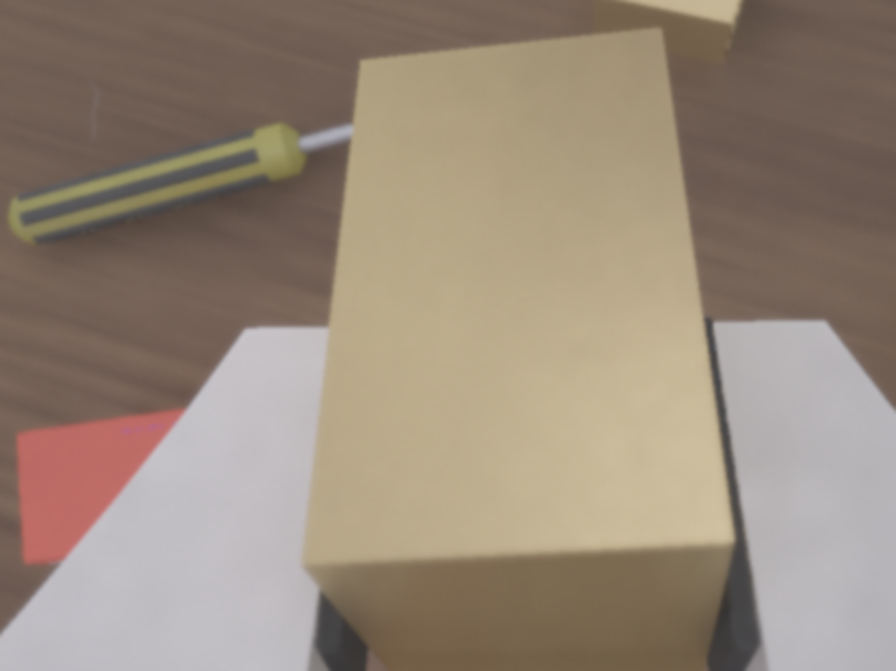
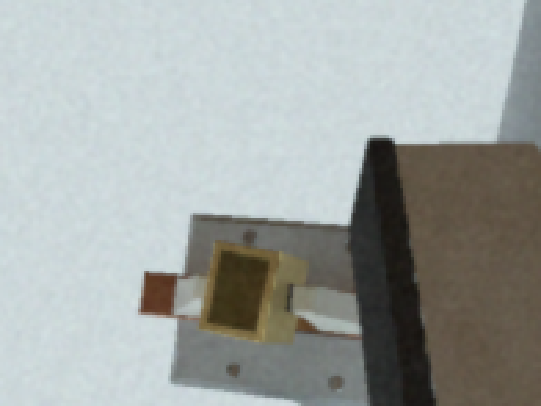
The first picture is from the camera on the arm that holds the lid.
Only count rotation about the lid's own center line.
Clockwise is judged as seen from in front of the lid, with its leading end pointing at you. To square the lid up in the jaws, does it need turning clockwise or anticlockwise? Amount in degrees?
Anticlockwise, 5°
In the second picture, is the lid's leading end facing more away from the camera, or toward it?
Toward
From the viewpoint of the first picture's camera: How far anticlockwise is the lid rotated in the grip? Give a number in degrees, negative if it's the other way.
5
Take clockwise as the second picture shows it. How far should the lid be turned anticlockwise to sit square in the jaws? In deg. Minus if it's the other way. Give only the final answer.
5
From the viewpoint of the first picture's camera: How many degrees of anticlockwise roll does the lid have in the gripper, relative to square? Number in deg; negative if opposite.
5
